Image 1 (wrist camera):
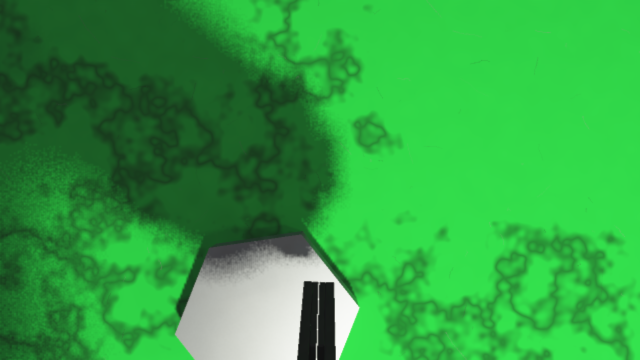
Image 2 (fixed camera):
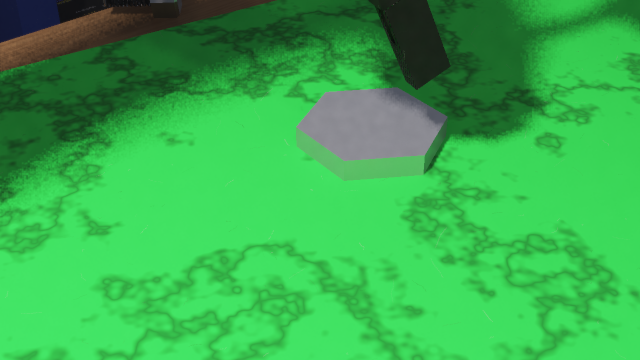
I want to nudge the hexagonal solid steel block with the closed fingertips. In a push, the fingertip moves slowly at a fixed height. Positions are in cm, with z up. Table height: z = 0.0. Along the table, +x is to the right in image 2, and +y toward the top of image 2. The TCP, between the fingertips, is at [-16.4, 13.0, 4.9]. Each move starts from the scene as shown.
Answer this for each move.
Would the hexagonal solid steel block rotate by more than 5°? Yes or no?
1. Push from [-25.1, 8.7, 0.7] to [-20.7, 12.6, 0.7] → No
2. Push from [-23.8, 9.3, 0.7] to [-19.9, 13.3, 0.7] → No
